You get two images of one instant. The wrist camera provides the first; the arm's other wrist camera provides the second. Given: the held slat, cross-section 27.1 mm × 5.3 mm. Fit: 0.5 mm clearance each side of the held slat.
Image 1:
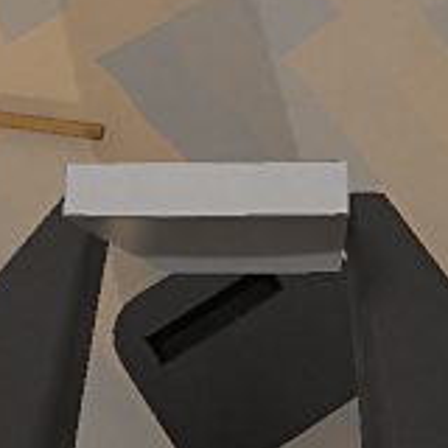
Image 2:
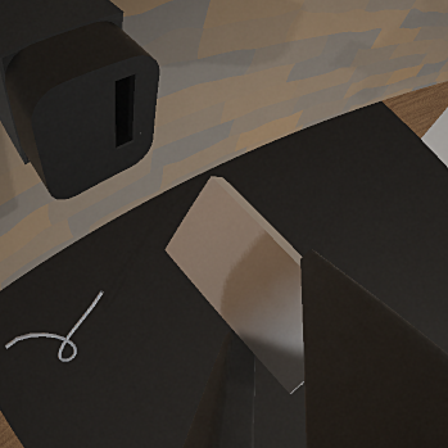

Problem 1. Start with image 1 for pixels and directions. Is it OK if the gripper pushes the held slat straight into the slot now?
No. Tilt the held slat's tail end 4.7° right and 3.8° up in the image, pivoting on its tip. Turn it 33.4° counterclockwise, as seen from its tail end. Shift the held slat 7 mm left and 4 mm down in the image. Then guide it straight in.
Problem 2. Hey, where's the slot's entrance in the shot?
[214, 312]
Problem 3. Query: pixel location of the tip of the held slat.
[252, 256]
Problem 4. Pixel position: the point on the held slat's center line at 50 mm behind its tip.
[210, 200]
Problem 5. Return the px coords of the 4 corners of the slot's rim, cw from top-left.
[146, 336], [265, 261], [283, 287], [163, 363]
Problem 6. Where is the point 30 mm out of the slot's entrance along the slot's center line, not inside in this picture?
[207, 291]
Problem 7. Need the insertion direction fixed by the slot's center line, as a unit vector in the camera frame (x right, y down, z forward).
[-0.01, 0.38, 0.92]
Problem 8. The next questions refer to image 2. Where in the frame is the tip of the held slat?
[192, 214]
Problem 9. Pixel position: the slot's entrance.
[125, 113]
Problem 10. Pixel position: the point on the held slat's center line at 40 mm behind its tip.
[285, 315]
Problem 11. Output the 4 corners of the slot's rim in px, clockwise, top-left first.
[116, 82], [136, 75], [133, 141], [117, 148]
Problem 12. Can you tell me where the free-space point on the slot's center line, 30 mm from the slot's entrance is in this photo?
[178, 174]
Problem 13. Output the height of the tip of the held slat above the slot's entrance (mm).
39 mm
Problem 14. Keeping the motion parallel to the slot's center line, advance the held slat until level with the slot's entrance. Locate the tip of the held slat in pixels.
[124, 133]
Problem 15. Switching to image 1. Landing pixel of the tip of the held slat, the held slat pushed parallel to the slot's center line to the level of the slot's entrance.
[252, 290]
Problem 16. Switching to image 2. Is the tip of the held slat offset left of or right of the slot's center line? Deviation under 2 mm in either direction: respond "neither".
Left
